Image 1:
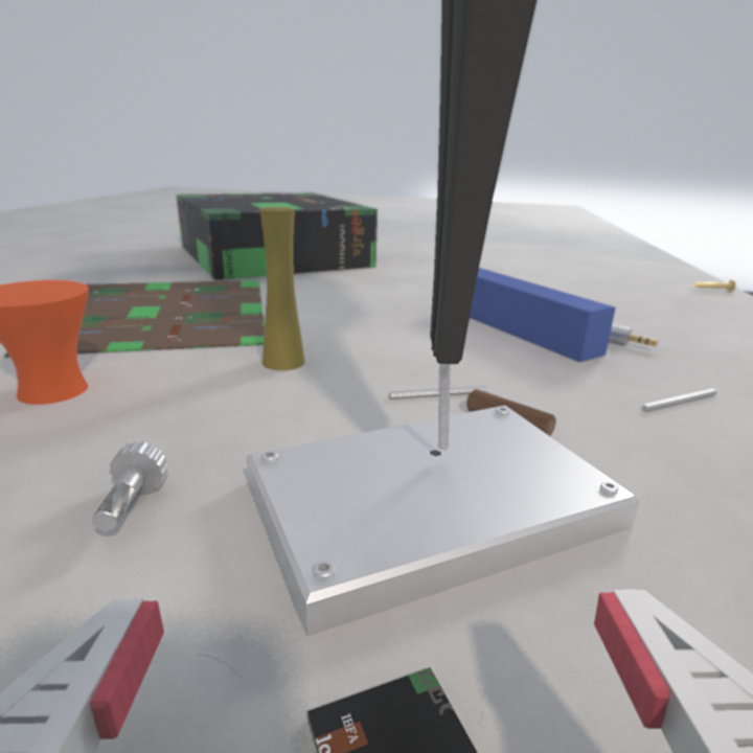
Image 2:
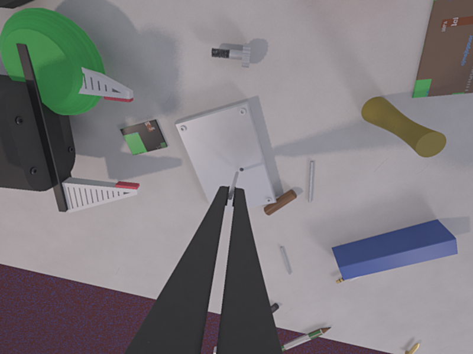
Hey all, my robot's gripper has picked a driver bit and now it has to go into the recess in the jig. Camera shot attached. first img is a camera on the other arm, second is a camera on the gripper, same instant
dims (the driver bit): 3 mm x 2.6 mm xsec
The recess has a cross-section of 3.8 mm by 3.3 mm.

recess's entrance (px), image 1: (435,453)
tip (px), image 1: (443,447)
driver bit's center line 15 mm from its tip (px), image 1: (444,401)
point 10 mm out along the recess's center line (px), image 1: (438,422)
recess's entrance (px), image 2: (241,169)
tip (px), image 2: (237,172)
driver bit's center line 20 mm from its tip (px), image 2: (234,184)
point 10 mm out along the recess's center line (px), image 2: (240,175)
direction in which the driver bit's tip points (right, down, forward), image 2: [0.12, -0.41, 0.90]
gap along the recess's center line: 3.7 mm
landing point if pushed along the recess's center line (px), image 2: (237,170)
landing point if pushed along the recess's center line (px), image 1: (442,459)
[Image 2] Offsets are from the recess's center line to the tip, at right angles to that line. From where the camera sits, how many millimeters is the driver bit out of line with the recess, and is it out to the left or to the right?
3.1 mm, to the left
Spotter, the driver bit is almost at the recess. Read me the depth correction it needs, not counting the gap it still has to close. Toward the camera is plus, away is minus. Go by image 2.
+1.5 mm
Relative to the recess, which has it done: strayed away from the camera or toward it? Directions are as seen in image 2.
away
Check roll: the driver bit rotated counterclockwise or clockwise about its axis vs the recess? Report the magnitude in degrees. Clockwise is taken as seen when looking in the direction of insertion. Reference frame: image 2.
Unclear from this view: probably between 40.0 degrees clockwise and 4.0 degrees counterclockwise. I'd look again from closer, or from another side.
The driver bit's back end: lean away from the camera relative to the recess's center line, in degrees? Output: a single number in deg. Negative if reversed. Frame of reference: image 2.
-4.1
